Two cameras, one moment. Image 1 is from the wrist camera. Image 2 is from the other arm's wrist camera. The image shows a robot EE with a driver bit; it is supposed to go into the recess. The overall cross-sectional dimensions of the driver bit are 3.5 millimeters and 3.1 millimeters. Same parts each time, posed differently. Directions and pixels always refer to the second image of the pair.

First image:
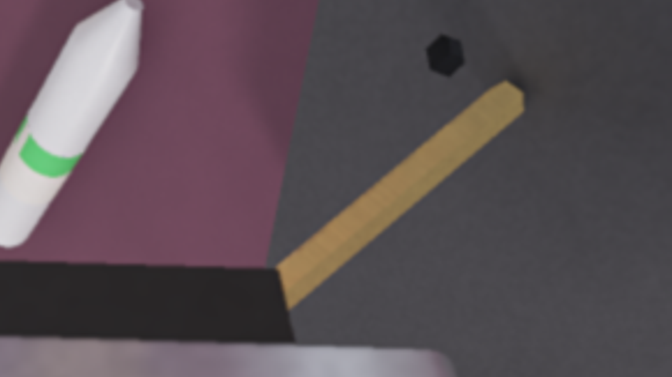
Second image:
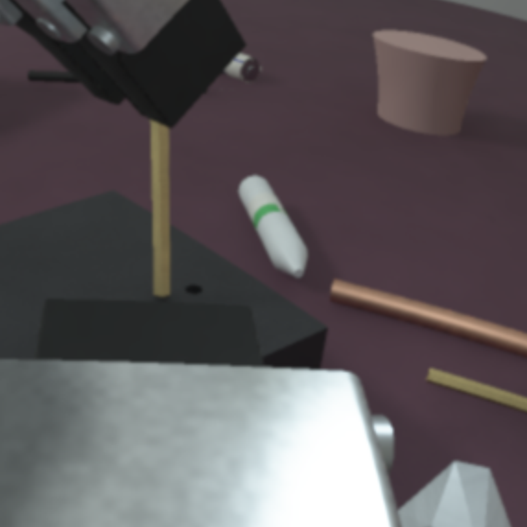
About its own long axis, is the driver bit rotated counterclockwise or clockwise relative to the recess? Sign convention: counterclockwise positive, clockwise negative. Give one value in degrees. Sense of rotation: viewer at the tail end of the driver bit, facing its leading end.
-10

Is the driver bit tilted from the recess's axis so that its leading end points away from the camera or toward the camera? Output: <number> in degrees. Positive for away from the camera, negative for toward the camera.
-16

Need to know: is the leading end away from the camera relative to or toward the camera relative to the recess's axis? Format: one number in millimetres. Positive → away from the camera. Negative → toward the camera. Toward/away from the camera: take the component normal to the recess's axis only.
-3.2

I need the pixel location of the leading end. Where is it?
x=162, y=294

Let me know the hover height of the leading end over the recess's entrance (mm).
0.6 mm

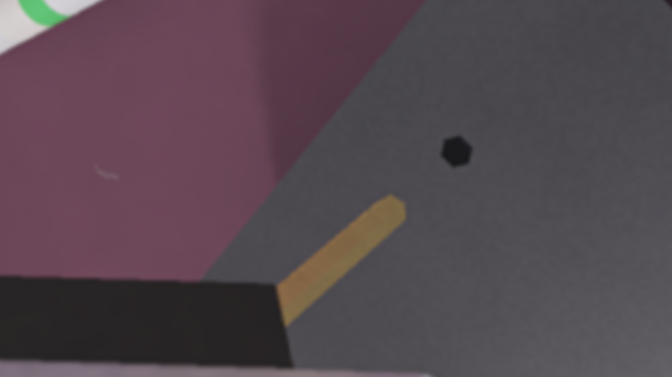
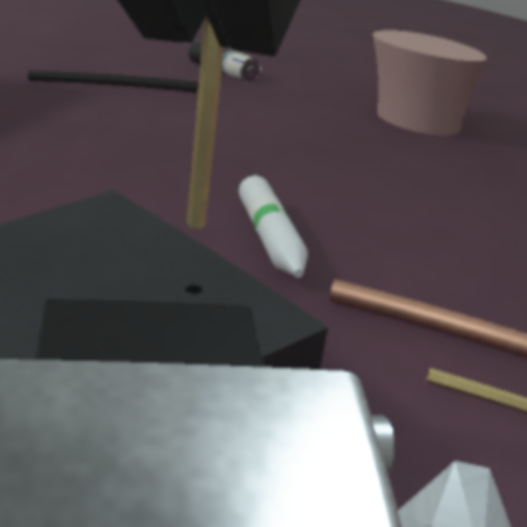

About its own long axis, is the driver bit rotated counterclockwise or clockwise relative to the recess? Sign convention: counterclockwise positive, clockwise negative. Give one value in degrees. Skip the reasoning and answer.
16

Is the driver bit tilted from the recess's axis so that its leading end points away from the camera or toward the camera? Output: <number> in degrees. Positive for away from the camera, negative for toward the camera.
4

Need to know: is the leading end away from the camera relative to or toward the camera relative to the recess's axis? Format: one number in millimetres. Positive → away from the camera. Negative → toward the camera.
0.0

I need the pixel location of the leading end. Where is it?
x=195, y=224

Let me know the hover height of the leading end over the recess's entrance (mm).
14.6 mm
